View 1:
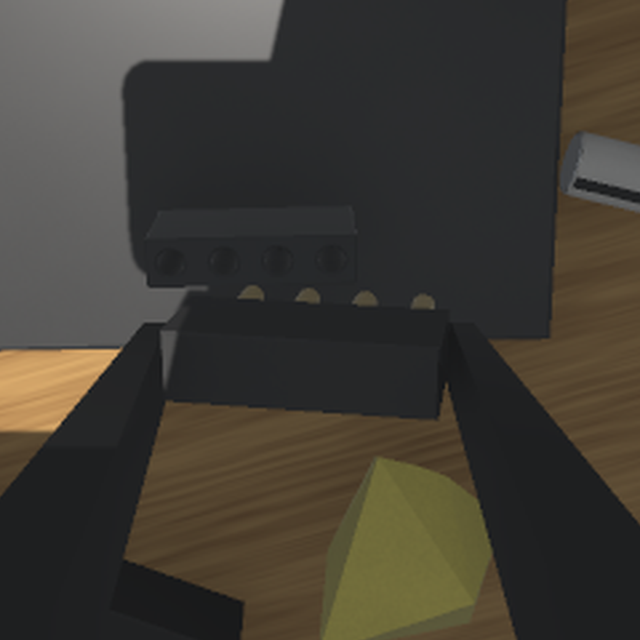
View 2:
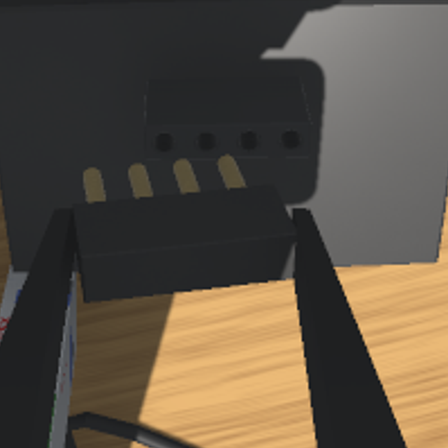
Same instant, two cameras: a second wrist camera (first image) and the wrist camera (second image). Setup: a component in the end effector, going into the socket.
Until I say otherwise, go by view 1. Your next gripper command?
Swing the component's back end 10° right, pivoting on its leading end. Move the component 12.7 mm left and 1.4 mm closer to the camera. Then slide it straight in.
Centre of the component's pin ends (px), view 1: [337, 300]
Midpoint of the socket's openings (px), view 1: [250, 261]
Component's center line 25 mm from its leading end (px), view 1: [304, 362]
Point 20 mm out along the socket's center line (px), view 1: [243, 301]
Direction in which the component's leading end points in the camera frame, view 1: [0.18, -0.35, 0.92]
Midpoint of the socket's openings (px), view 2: [227, 142]
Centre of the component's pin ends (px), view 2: [159, 169]
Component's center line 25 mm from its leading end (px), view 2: [185, 252]
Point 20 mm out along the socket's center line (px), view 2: [232, 201]
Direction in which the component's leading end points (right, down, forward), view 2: [-0.18, -0.47, 0.86]
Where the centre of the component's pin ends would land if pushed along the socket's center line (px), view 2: [160, 132]
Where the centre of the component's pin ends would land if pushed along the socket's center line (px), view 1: [335, 275]
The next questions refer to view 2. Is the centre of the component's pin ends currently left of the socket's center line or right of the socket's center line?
Left
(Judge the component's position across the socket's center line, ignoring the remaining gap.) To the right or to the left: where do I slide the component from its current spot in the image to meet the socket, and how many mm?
To the right, 12.6 mm
